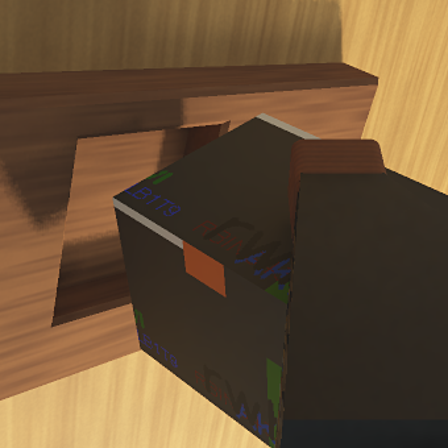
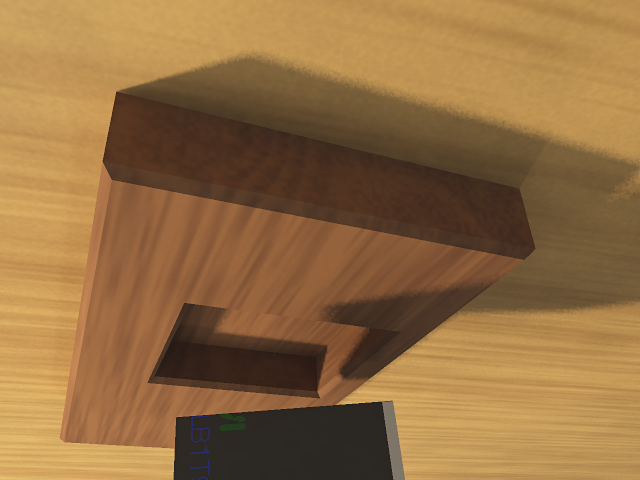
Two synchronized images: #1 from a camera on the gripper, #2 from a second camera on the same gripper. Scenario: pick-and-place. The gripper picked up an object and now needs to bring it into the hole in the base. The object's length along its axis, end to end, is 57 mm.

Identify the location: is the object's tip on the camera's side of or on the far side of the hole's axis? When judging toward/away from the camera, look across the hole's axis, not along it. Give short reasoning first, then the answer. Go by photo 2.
Photo 2: leading end at [287, 438], hole at [264, 359]
Photo 1: leading end at [199, 233], hole at [142, 221]
Let g be the gap along the axis, d the offset away from photo 2's camera, and s the offset to the right in photo 2
s ≈ 4.1 mm
In photo 2 it looks 13.3 mm out along the axis: 0.93 g + 0.37 d - 0.01 s = 13.3
In photo 1 it looks -3.6 mm across the axis (down is positive): -0.77 d - 0.63 s = -3.6
Solving: g = 13.8 mm, d = 1.3 mm
Answer: far side
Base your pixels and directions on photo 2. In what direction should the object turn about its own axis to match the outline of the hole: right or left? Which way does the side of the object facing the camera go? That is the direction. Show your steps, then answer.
Across its leading end, its midline runs from [192, 446] to [381, 431]
Matched to the hole, that would run from [193, 436] to [372, 440]
So it's rolled about 20° left
Answer: right
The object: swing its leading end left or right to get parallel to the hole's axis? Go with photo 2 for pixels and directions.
right
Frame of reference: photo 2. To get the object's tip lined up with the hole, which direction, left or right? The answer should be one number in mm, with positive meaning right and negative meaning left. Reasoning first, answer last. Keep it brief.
Leading end at [287, 438], hole at [264, 359]
Gap along the axis ≈ 13.8 mm
Pushed straight in, it lands at [287, 361]
Its miss has a component of 22.5 px right
Scale that way ≈ 5.51 px/mm
Offset = 22.5 / 5.51 = 4.1 mm
Answer: -4.1
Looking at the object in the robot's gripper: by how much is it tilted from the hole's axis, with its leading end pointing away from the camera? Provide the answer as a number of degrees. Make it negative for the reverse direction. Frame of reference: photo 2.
1
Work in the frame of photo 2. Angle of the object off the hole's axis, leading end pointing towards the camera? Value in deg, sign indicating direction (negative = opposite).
-1
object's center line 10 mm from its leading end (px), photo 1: [240, 257]
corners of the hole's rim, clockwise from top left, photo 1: [81, 141], [225, 125], [189, 281], [56, 321]
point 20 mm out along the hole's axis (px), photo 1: [219, 271]
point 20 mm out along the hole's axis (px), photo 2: [263, 475]
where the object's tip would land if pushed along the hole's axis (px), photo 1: [146, 200]
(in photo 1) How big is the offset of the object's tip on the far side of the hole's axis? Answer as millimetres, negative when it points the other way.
-2.3
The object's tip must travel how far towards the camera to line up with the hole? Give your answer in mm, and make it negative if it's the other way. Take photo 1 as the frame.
-2.3
